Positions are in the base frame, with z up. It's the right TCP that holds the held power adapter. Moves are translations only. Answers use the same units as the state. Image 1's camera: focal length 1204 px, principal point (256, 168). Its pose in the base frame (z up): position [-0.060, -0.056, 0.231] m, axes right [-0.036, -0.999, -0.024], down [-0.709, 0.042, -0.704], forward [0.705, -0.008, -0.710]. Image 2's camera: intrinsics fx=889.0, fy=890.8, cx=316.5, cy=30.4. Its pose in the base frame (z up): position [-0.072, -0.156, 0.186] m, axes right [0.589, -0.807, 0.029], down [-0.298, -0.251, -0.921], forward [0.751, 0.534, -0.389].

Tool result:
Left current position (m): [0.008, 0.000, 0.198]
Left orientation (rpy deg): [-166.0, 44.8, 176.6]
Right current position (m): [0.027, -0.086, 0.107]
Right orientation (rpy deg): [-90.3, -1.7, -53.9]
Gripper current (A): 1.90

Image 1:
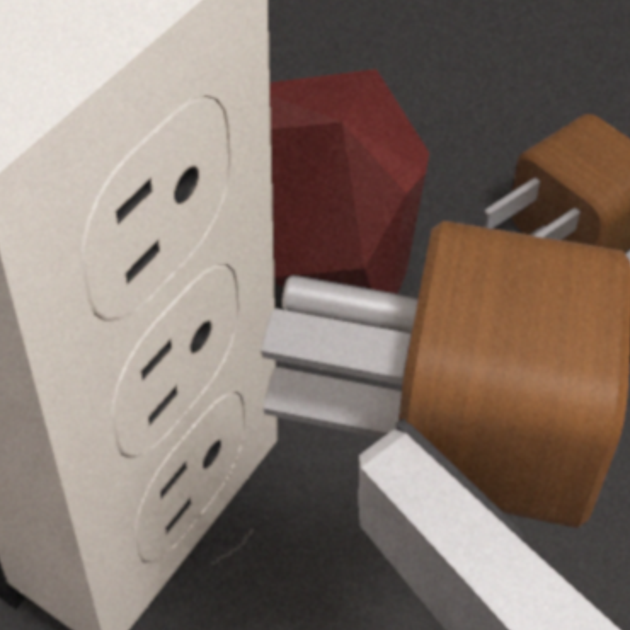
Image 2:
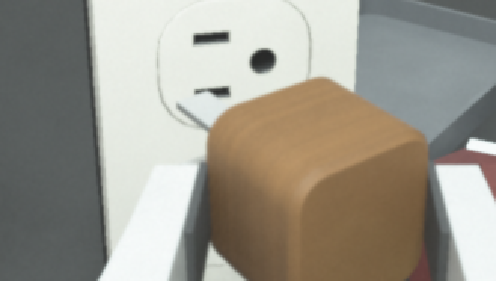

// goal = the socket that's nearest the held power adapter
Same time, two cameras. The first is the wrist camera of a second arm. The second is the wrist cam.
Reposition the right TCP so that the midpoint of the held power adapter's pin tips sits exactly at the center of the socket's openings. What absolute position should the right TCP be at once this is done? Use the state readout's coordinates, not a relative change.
[0.050, -0.071, 0.106]
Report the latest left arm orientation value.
[-166.0, 44.8, 176.6]
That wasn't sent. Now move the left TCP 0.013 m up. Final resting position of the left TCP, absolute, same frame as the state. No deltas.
[0.008, 0.000, 0.211]
